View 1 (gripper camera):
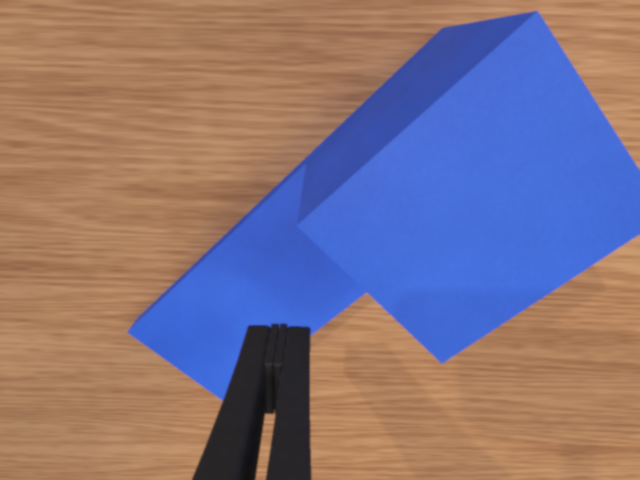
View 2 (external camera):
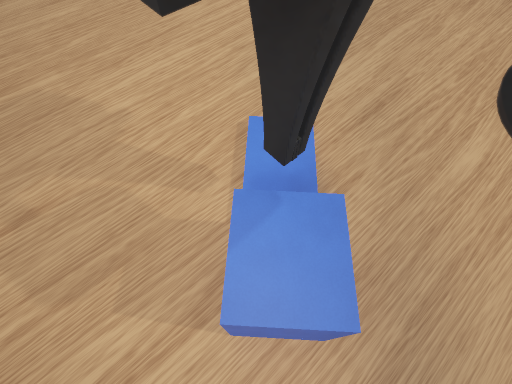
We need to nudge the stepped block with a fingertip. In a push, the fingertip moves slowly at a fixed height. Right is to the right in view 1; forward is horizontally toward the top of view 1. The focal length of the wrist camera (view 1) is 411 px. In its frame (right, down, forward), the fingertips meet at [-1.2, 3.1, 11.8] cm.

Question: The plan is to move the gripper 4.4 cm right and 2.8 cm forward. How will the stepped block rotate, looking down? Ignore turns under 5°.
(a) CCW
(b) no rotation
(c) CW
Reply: a

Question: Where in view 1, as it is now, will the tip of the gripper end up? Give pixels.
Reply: [446, 260]

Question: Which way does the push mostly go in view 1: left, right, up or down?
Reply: right

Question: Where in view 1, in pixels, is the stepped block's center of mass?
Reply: [393, 209]

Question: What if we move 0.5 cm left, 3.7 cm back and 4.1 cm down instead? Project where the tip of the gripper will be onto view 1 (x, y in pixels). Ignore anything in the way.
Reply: [282, 353]

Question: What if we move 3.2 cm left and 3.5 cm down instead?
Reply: [202, 283]

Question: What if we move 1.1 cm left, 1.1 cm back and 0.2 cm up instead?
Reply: [242, 380]

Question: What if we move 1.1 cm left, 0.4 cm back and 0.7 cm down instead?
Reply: [248, 341]
